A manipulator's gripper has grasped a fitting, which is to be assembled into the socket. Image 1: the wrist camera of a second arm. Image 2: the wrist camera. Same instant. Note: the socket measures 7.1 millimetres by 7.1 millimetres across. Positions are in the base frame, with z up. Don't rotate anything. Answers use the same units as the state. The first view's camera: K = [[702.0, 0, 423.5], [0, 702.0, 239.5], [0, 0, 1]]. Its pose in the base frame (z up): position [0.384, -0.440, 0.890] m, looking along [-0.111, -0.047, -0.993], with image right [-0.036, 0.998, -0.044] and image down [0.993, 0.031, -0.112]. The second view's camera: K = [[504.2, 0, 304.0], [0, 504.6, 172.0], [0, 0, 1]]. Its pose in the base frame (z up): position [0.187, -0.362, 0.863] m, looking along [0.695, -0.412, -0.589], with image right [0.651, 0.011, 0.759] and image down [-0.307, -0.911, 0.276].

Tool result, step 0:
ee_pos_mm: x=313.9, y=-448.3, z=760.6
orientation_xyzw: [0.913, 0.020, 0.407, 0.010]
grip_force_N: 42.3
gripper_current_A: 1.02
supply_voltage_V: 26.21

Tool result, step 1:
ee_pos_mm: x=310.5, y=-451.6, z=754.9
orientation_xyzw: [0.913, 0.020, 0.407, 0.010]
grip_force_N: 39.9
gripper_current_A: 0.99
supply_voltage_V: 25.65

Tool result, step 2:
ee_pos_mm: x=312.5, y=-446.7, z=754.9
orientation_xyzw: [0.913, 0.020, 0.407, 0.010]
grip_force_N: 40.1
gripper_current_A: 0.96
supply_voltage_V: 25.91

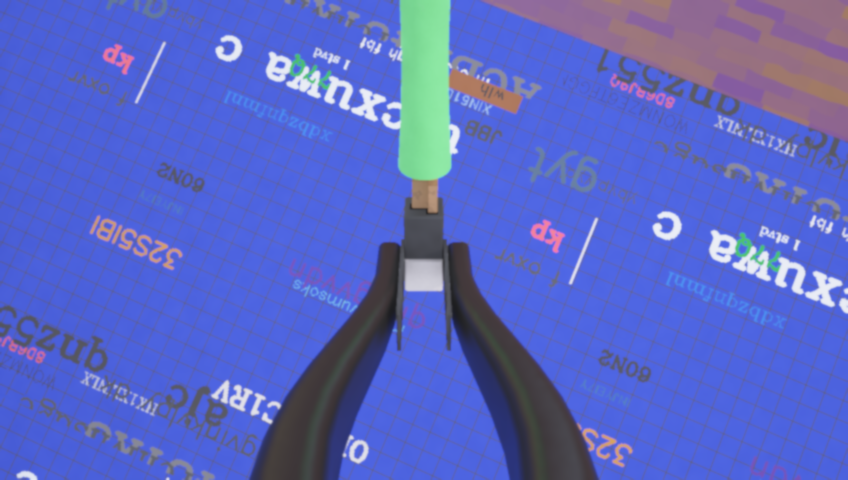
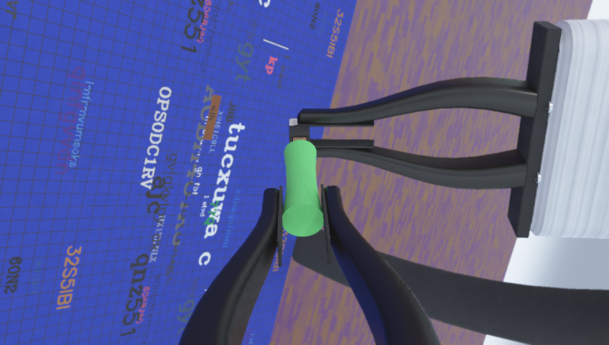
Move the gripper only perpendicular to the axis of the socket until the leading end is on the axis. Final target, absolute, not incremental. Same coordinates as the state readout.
x=312.5, y=-446.9, z=754.9
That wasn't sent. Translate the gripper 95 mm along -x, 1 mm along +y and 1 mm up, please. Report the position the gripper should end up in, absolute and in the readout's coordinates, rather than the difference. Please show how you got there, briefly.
Now at x=312.5, y=-446.7, z=754.9
Move by x=-95.0, y=1.0, z=1.0
x: 312.5 - 95.0 = 217.5
y: -446.7 + 1.0 = -445.7
z: 754.9 + 1.0 = 755.9
=> x=217.5, y=-445.7, z=755.9
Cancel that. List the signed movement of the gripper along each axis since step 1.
x=2.0, y=4.9, z=0.0
